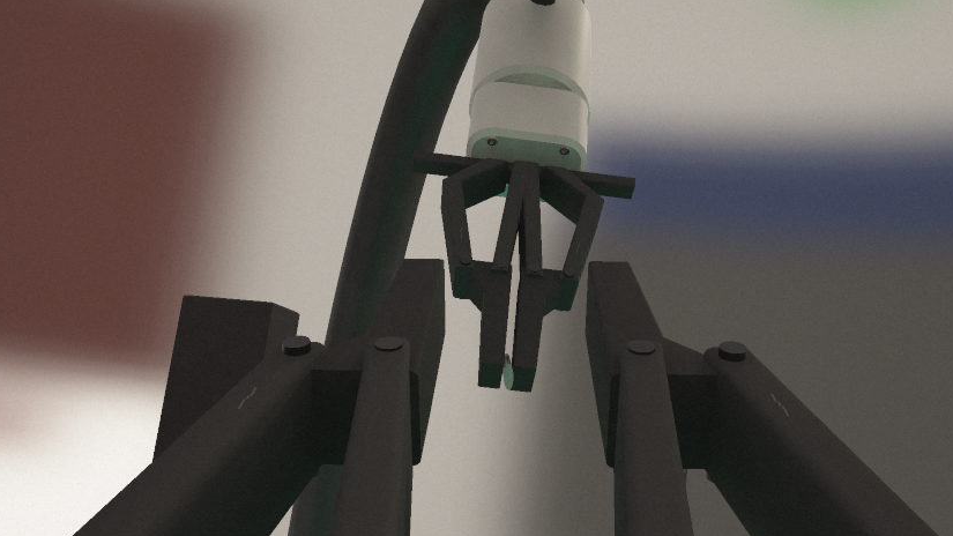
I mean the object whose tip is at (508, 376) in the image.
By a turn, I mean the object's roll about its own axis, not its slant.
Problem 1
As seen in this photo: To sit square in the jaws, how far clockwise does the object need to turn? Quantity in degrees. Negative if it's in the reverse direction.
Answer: 7
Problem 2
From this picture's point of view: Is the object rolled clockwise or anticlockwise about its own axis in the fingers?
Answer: anticlockwise
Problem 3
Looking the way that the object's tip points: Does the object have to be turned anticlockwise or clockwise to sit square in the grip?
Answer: anticlockwise
